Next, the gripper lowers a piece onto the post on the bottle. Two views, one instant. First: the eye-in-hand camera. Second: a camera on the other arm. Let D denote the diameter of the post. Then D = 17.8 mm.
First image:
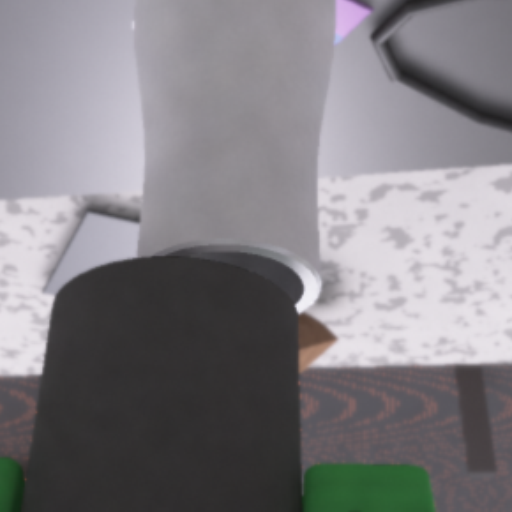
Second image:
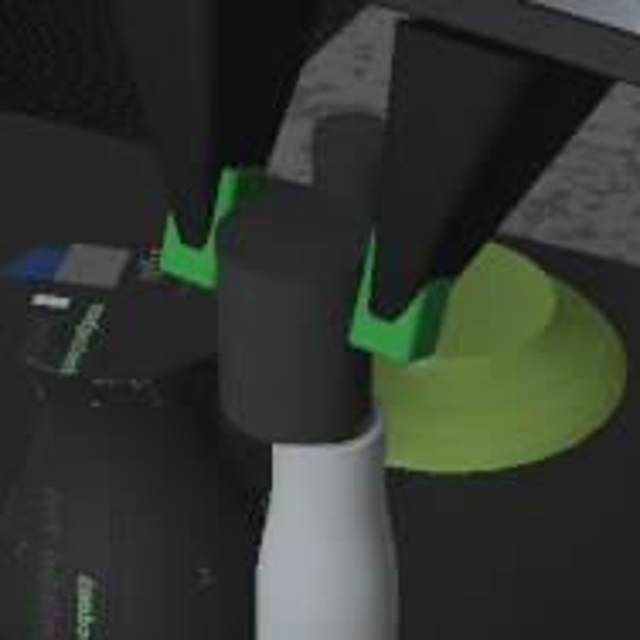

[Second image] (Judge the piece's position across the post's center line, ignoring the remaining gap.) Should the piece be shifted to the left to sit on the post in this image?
No
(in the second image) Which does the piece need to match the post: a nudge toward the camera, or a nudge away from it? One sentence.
It needs a nudge toward the camera.
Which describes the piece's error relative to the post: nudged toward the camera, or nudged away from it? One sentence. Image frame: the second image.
It's nudged away from the camera.
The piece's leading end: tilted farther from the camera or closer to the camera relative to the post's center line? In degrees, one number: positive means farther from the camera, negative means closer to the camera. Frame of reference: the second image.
0
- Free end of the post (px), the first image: (227,289)
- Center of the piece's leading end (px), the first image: (176,315)
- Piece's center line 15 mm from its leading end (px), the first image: (165,476)
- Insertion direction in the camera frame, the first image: [0.01, -0.78, 0.63]
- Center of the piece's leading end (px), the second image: (296,400)
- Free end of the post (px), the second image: (329,414)
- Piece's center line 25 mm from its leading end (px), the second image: (296,261)
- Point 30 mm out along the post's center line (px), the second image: (331,247)
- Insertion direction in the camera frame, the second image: [-0.02, 0.69, 0.72]
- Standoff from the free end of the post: 1.9 mm
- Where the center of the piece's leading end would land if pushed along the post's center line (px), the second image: (296,409)
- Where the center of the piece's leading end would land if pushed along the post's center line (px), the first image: (177,297)
